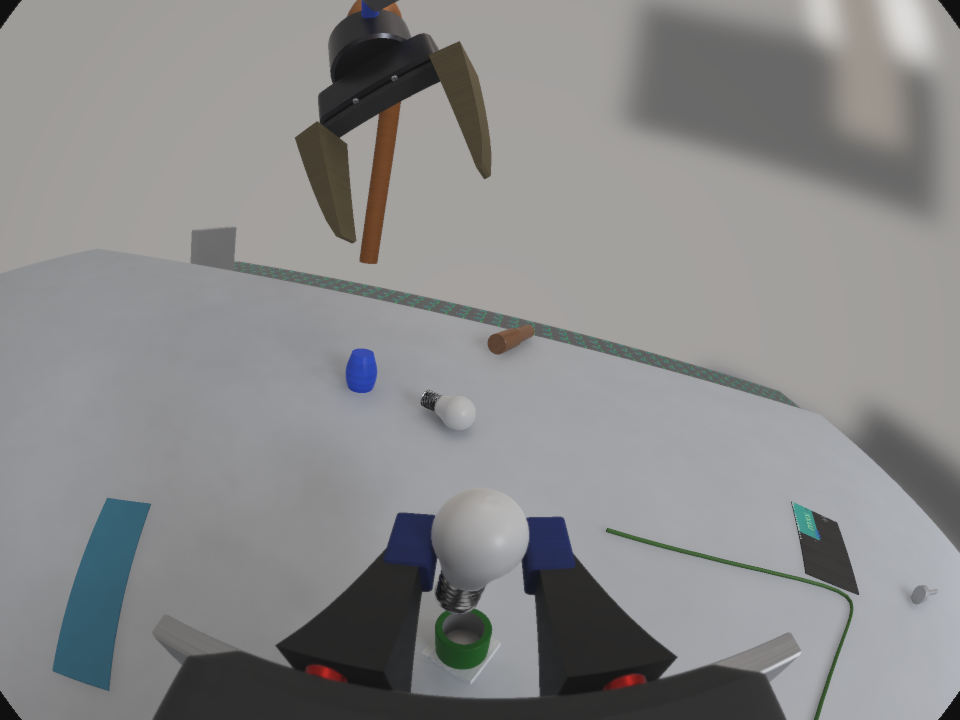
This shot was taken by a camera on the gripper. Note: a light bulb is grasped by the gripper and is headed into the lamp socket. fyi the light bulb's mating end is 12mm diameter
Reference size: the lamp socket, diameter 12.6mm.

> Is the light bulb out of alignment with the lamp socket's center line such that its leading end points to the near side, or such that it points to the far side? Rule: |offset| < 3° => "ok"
ok
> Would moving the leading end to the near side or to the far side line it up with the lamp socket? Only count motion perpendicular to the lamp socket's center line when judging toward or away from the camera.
far side
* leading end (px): (455, 596)
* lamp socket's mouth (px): (463, 627)
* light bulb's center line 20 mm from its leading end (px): (474, 550)
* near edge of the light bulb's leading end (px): (454, 614)
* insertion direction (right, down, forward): [-0.08, 0.95, 0.29]
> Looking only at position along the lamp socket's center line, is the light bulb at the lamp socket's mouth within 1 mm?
no
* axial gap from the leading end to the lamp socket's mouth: 20.1 mm
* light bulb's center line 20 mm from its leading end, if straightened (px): (459, 547)
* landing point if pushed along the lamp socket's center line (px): (453, 632)
